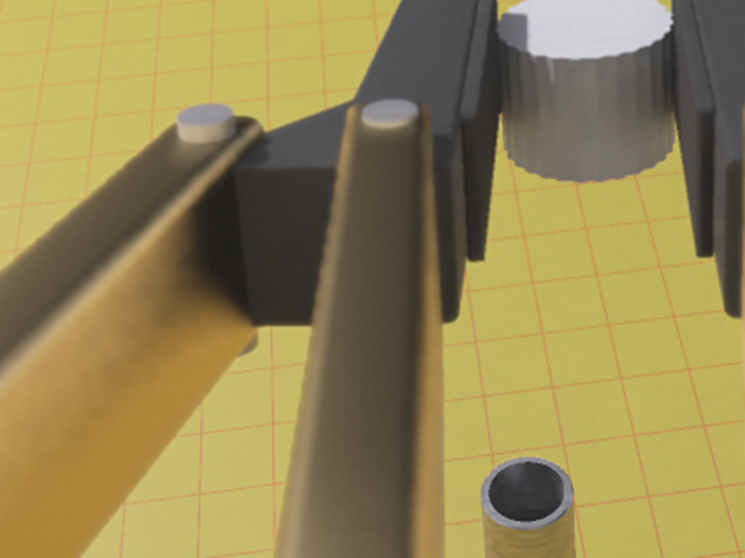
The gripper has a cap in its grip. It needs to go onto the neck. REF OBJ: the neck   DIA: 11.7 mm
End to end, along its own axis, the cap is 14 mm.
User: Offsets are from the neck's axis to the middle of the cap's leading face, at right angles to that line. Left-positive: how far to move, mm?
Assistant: 9 mm
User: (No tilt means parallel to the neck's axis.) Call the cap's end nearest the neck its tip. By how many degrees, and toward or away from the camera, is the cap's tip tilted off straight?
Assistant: 9 degrees, toward the camera.
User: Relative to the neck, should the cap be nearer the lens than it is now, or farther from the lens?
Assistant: Nearer
